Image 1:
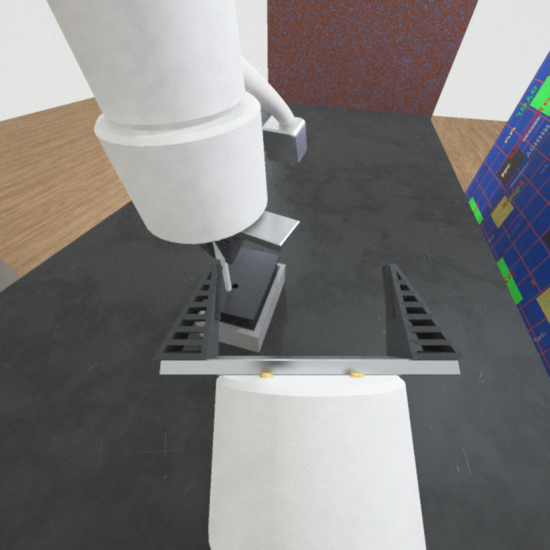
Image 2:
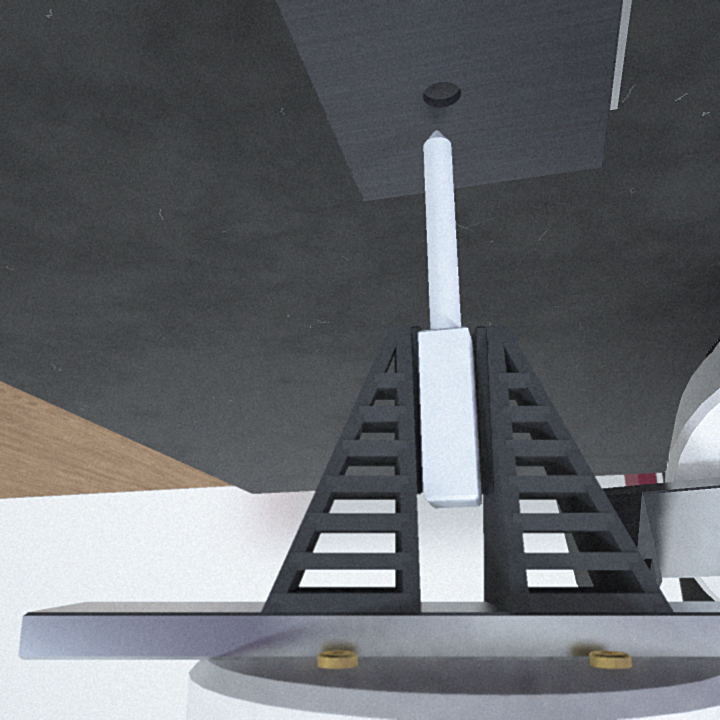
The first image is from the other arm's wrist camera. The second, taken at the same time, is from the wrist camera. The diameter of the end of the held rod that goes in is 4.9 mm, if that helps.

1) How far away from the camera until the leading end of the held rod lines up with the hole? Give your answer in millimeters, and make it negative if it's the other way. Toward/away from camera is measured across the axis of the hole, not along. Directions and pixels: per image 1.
6
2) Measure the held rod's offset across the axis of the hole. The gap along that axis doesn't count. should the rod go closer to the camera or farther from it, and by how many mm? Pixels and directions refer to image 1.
farther from the camera, 6 mm
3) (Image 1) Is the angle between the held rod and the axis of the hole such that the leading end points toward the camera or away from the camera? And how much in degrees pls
1 degree toward
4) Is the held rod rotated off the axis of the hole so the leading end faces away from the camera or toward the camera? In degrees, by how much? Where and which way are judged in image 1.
1 degree toward
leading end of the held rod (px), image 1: (229, 291)
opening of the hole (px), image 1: (235, 286)
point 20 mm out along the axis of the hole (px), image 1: (232, 270)
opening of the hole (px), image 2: (441, 95)
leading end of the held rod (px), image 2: (436, 132)
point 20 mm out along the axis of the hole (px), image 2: (448, 198)
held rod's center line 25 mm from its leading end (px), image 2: (442, 256)
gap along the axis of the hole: 1 mm
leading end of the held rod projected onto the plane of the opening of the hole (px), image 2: (436, 126)
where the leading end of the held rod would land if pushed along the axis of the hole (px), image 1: (229, 292)
